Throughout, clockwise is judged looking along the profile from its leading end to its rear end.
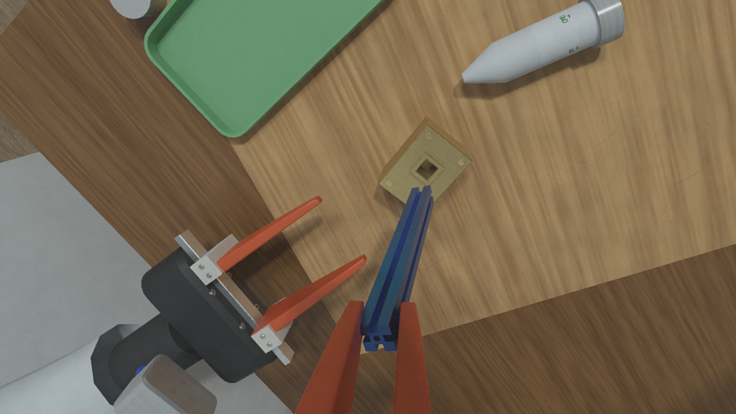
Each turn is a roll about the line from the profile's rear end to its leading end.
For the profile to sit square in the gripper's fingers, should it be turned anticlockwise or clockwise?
anticlockwise
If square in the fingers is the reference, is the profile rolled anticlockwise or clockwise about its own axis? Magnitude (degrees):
12° clockwise
